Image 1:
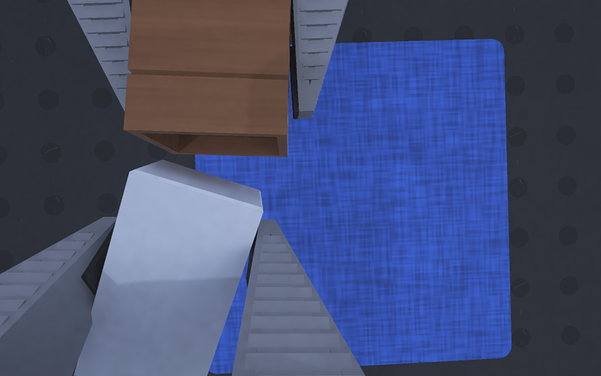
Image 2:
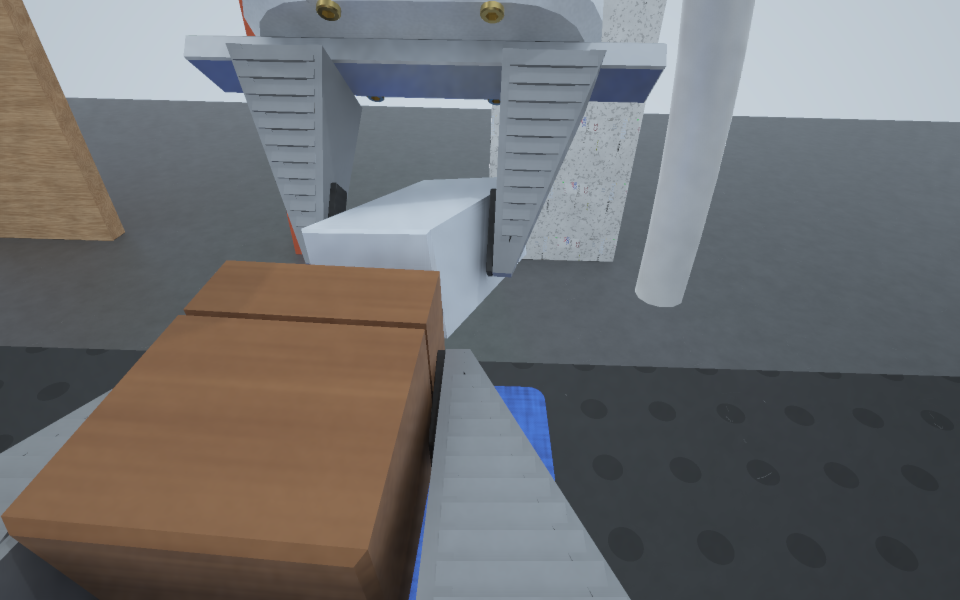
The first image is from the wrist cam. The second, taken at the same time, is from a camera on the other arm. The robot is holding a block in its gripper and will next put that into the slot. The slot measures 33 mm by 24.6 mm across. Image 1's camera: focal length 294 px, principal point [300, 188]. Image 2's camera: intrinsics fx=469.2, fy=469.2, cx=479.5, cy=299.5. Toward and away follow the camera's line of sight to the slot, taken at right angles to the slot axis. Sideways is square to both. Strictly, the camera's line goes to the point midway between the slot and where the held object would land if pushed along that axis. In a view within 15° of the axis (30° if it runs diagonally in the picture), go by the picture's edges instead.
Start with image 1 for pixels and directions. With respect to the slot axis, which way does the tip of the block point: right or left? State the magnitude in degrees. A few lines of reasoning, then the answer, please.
Tip at [207, 181]
50 mm back along its center line: [158, 340]
If it were straight, that would be at [199, 373]
The difference has a component of 47.7 px left
At about 3.91 px/mm, that's 47.7 / 3.91 = 12.2 mm
Its back end leans asin(12.2 / 50) = 14° that way, so its tip points right
=> 14° right
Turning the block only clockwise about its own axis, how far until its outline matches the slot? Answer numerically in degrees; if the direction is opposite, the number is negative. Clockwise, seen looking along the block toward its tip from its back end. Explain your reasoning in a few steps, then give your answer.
Across its tip, its midline runs from [150, 163] to [260, 197]
Matched to the slot, that would run from [154, 162] to [259, 199]
So it's rolled about 10° clockwise
=> -10
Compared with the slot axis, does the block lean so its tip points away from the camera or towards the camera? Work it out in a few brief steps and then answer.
If it were straight, the block would be seen about 85° from end-on
It's seen about 102° from end-on
Its back end leans 102 - 85 = 17° away from the camera, so its tip points towards the camera
=> towards
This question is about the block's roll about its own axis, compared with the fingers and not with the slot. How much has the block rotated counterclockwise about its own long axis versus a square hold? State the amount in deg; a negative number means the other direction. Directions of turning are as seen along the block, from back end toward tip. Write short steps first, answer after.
Across its tip, its midline runs from [150, 163] to [260, 197]
Square in the fingers, that would run from [153, 163] to [259, 199]
So it's rolled about 8° clockwise
=> -8
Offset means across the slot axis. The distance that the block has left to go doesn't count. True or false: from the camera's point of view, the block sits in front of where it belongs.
True
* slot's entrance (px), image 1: [220, 146]
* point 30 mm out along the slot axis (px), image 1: [216, 252]
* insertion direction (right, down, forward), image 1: [0.02, -1.00, 0.08]
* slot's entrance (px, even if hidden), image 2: [346, 328]
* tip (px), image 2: [371, 284]
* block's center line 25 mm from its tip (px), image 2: [428, 246]
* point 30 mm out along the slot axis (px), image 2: [384, 244]
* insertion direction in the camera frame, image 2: [-0.09, 0.63, -0.77]
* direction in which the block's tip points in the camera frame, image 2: [-0.38, 0.40, -0.83]
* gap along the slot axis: 10.5 mm
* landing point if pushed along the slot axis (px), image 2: [356, 317]
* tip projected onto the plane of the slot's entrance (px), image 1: [209, 143]
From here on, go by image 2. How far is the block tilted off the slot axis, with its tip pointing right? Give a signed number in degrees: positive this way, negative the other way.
-22
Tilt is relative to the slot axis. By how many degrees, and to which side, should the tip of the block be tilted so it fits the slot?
22° to the right
